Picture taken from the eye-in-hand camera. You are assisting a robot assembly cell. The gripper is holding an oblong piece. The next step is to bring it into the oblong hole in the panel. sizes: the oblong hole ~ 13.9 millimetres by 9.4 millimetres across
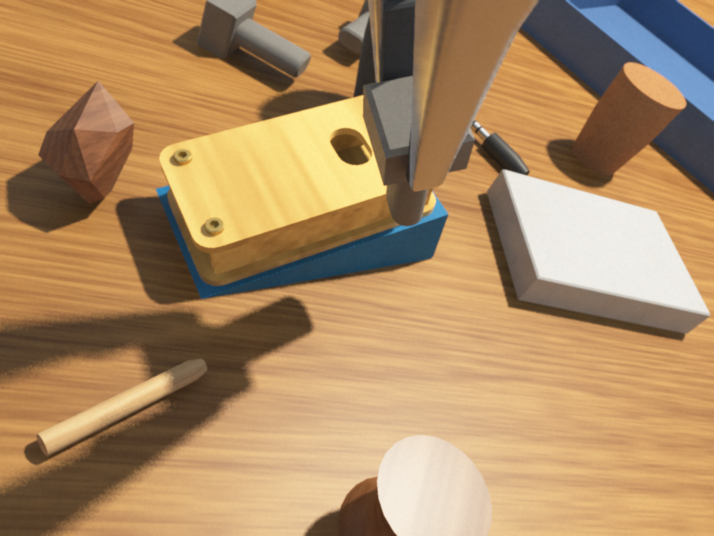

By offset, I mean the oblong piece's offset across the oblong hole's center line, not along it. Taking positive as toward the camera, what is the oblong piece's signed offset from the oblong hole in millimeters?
+20.1 mm

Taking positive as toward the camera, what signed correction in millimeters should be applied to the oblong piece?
-20.1 mm

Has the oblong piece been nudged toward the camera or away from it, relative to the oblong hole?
Toward it

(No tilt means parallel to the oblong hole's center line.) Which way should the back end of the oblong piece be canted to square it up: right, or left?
It should be canted right.

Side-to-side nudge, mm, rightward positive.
-16.0 mm

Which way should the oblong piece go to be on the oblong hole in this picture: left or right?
left

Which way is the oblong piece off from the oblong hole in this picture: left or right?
right

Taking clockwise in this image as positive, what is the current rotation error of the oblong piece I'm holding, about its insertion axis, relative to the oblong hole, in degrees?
+12°

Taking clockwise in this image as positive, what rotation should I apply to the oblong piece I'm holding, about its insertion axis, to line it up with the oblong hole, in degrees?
-12°

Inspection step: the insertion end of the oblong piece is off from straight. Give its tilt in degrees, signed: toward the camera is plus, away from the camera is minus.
-11°
